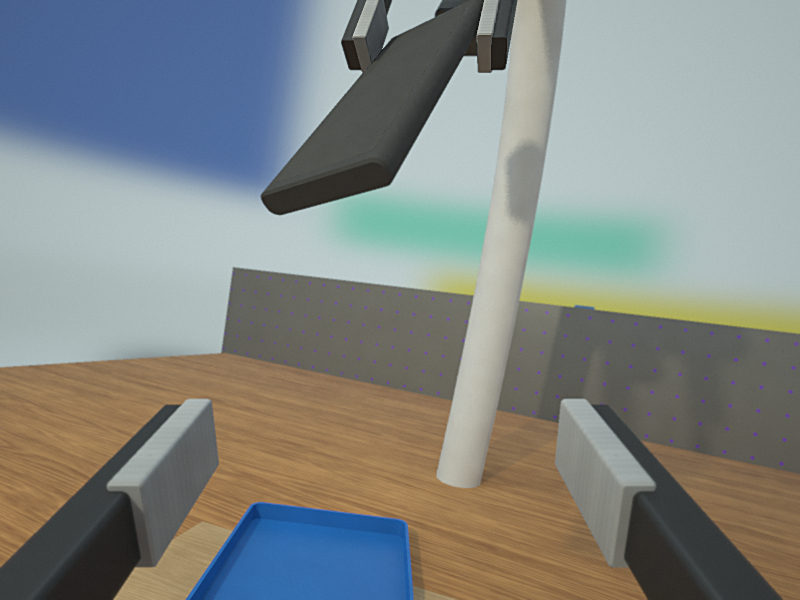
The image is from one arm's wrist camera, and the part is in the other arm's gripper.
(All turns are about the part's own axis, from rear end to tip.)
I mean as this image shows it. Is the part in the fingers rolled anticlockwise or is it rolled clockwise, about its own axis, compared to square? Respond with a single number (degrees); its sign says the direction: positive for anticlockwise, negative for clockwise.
+22.2

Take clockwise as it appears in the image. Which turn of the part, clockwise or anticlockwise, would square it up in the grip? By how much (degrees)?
22.2° clockwise

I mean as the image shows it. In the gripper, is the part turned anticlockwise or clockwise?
Anticlockwise

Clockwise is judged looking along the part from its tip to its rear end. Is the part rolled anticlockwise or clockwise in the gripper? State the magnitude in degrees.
22.2° anticlockwise
